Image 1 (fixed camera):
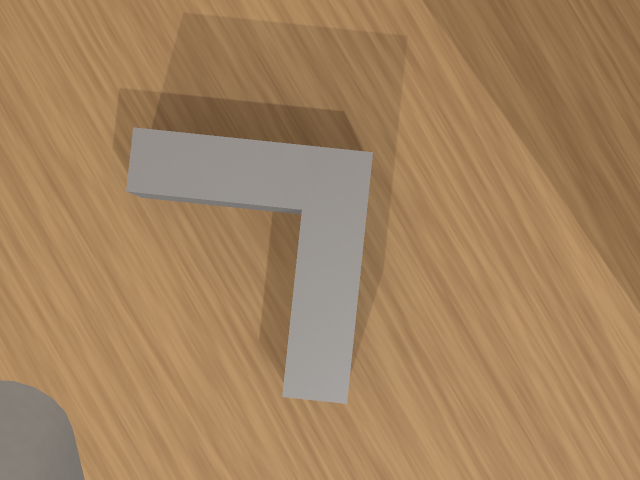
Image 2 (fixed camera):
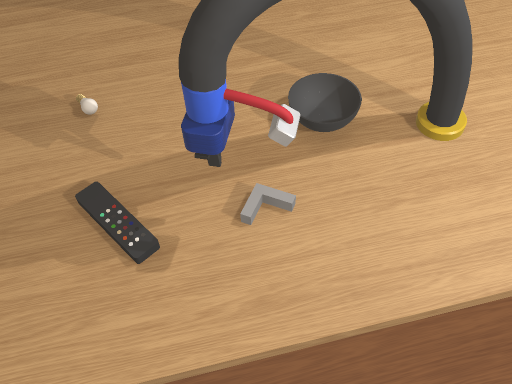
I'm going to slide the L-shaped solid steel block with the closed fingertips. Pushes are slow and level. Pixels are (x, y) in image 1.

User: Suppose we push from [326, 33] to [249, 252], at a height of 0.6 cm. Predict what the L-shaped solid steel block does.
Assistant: It slides, and turns counterclockwise by about 15° (seen from above).
